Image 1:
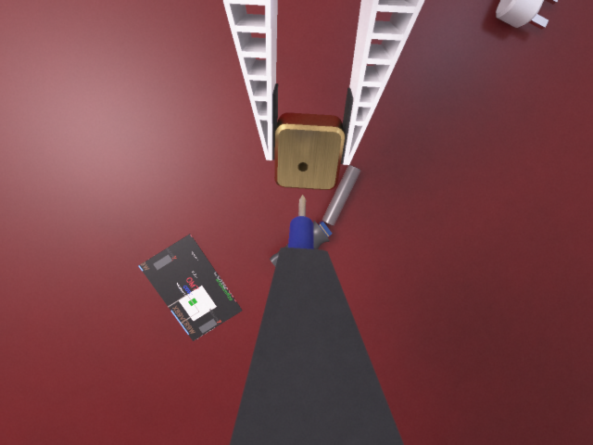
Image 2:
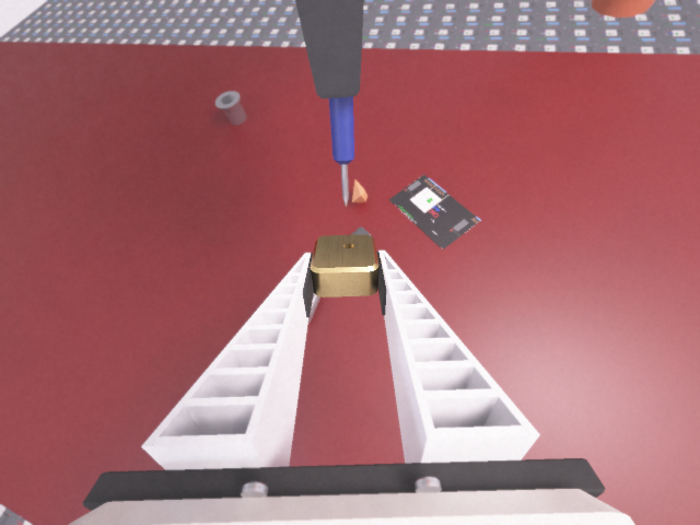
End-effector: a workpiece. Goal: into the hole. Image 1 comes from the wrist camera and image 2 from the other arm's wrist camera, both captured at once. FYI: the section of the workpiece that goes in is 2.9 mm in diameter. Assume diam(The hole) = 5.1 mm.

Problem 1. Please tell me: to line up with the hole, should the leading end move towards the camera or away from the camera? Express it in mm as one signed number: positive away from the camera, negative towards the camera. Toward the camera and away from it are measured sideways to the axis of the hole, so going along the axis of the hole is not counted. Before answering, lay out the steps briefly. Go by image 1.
Image 1: leading end at (302, 195), hole at (302, 166)
Image 2: leading end at (346, 206), hole at (348, 245)
Let g be the gap along the axis, d the offset away from image 1's camera, and s the offset to the right in image 1
s ≈ 0.4 mm
In image 1 it looks 12.3 mm out along the axis: 0.48 g + 0.88 d = 12.3
In image 2 it looks 18.8 mm out along the axis: 0.86 g + 0.51 d - 0.01 s = 18.8
Solving: g = 20.1 mm, d = 3.0 mm
Answer: -3.0

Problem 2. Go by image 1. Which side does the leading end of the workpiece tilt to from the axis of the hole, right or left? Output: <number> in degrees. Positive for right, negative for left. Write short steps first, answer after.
Leading end at (302, 195)
30 mm back along its center line: (301, 239)
If it were straight, that would be at (301, 240)
The difference has a component of 0.1 px right
At about 2.72 px/mm, that's 0.1 / 2.72 = 0.0 mm
Its back end leans asin(0.0 / 30) = 0° that way
Answer: 0
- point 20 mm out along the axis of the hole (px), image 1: (302, 189)
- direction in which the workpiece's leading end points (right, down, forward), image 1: [0.05, -0.60, 0.80]
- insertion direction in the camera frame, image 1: [0.05, -0.61, 0.79]
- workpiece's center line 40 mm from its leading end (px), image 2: (341, 107)
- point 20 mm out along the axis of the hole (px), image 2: (347, 208)
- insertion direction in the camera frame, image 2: [0.03, 0.81, 0.58]
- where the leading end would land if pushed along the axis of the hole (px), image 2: (347, 243)
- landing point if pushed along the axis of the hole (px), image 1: (303, 172)
